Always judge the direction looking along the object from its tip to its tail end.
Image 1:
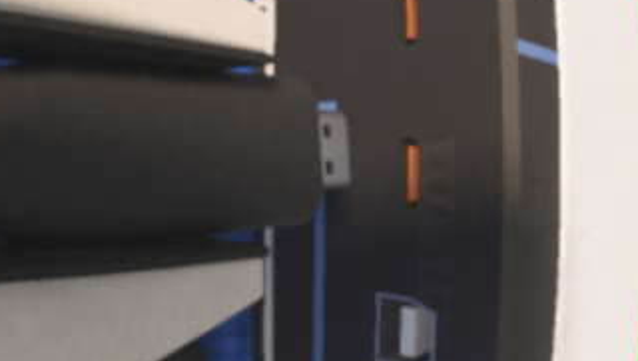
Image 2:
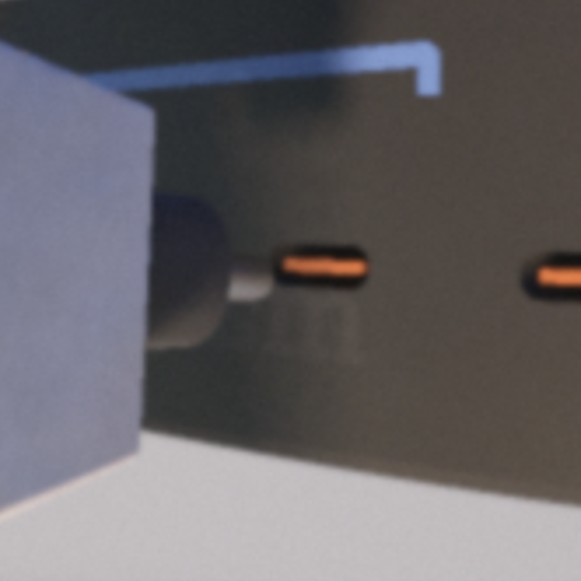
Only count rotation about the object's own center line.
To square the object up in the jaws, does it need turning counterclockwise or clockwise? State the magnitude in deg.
Counterclockwise, 5 degrees

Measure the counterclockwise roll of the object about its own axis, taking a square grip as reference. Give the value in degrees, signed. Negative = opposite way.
-5
